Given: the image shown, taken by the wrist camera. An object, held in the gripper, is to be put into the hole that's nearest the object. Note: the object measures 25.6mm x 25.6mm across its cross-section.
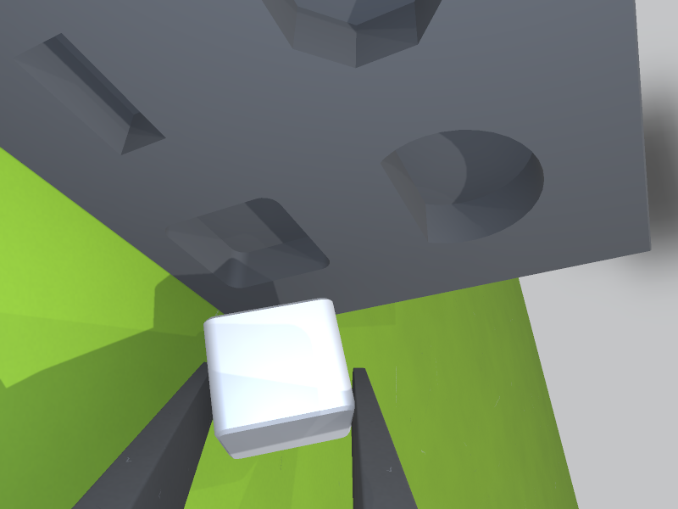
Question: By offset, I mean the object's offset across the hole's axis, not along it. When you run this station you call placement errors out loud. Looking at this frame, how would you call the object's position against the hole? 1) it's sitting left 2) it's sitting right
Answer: 2

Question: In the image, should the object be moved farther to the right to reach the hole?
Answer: No

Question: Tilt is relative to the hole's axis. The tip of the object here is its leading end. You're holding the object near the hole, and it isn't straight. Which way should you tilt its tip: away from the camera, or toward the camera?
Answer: away

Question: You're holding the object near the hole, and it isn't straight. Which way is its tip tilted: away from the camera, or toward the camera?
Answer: toward

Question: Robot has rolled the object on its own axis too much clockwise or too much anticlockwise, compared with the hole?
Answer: clockwise

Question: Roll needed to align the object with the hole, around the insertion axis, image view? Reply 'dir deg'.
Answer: ccw 27

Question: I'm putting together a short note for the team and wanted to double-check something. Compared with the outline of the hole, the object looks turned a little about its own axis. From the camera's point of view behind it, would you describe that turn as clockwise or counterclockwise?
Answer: Clockwise

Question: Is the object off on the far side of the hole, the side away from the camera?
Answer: Yes

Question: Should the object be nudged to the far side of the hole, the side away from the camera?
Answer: No

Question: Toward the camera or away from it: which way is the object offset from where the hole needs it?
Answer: Away

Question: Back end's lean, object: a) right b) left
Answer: a

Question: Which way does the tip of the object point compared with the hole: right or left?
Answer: Left

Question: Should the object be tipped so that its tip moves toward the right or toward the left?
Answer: Its tip should move toward the right.
